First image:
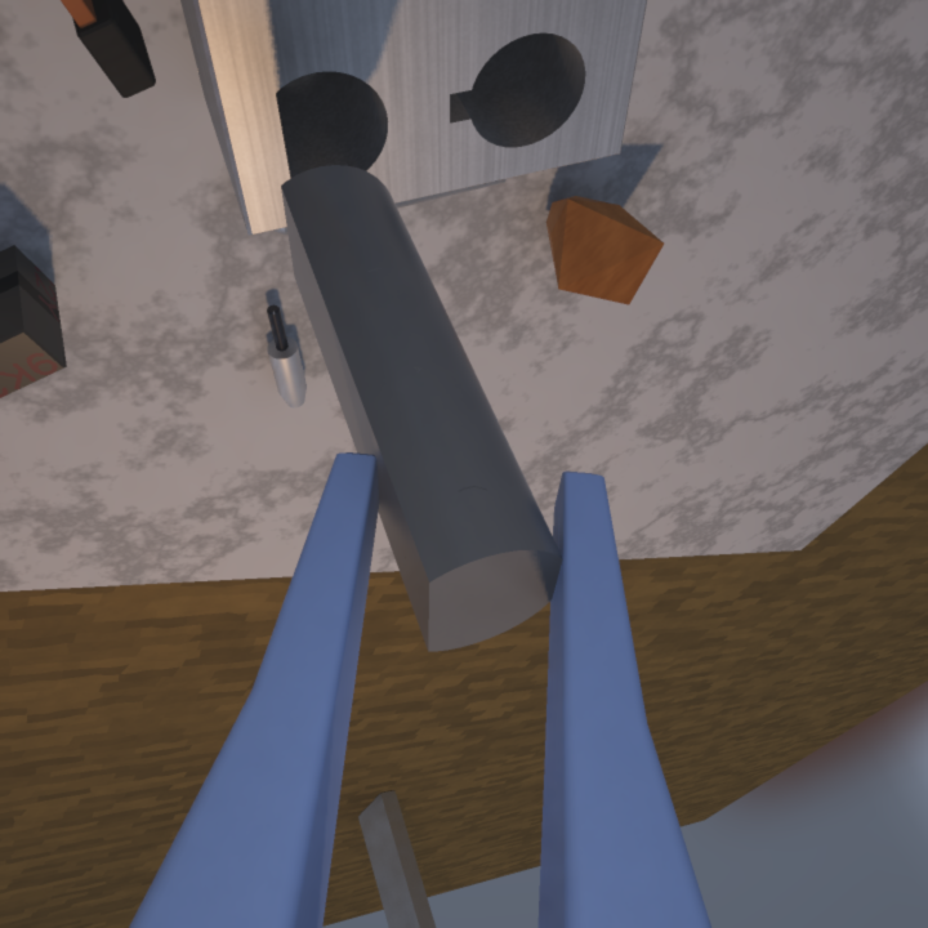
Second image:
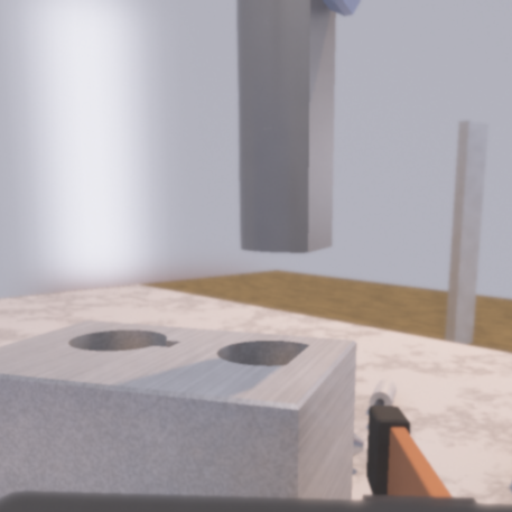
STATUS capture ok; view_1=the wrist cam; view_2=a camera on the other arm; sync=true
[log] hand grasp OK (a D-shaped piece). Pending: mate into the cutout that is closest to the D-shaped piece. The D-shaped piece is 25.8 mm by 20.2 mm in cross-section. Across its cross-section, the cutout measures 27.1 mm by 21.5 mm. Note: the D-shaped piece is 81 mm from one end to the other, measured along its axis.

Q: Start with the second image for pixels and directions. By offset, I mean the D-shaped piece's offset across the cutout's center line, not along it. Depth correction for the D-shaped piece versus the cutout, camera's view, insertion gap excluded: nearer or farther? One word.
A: farther

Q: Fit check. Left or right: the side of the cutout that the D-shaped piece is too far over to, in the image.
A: Right
